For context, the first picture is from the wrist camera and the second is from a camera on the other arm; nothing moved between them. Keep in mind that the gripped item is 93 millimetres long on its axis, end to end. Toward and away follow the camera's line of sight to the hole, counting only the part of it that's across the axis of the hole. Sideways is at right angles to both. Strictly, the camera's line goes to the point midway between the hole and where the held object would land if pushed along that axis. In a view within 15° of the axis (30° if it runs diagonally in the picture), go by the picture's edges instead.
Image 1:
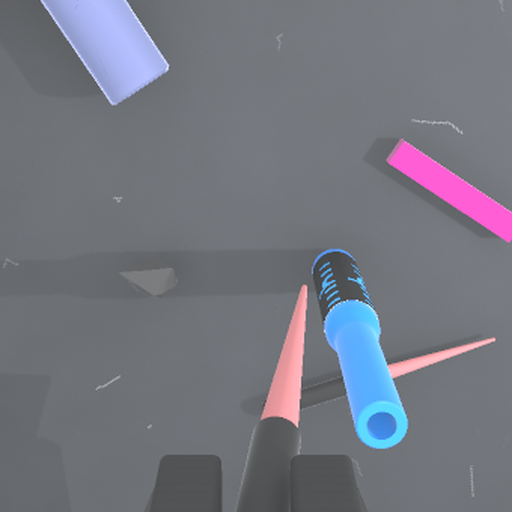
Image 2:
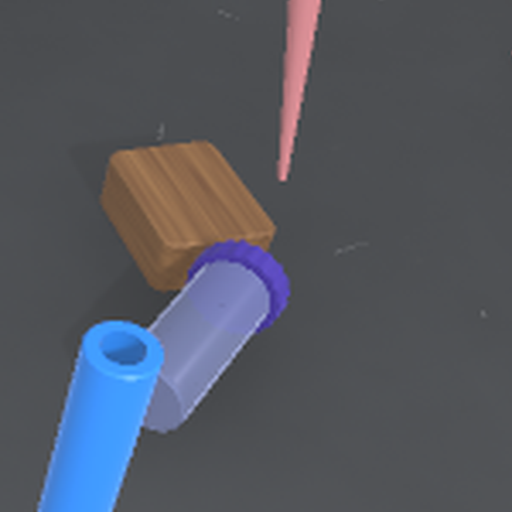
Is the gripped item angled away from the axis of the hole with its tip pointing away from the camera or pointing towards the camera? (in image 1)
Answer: towards
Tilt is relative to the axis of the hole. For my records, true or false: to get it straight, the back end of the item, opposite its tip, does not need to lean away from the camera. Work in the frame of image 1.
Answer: True
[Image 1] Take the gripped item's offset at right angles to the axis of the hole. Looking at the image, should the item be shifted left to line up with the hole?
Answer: No
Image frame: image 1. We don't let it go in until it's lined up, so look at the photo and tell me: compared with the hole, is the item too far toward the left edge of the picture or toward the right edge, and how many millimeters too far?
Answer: Toward the left edge, 9 mm
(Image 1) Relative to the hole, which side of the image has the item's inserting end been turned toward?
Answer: Right
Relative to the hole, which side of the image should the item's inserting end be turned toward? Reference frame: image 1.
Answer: Left
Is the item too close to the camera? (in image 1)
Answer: Yes.
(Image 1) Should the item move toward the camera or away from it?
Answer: away
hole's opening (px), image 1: [381, 425]
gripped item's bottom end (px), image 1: [304, 287]
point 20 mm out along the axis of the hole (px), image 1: [394, 469]
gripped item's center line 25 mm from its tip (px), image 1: [293, 345]
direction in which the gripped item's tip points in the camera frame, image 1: [0.13, -0.37, 0.92]
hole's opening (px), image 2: [123, 348]
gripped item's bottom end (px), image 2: [282, 178]
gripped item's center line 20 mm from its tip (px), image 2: [296, 69]
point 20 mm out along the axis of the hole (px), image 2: [152, 250]
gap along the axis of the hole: 10 mm
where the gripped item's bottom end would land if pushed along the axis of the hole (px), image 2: [264, 223]
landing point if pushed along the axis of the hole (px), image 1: [302, 274]
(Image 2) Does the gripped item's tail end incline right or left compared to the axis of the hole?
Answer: left
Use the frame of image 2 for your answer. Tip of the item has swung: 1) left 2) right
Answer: 2
